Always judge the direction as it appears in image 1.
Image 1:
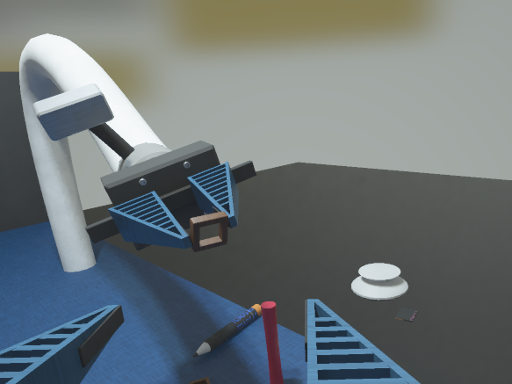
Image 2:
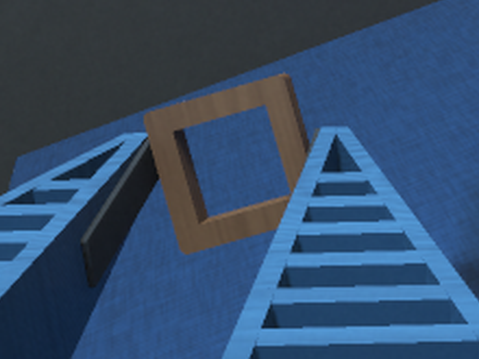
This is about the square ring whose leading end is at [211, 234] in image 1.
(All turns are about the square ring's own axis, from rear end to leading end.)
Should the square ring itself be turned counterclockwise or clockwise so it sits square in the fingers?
Counterclockwise
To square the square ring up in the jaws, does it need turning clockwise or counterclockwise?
Counterclockwise
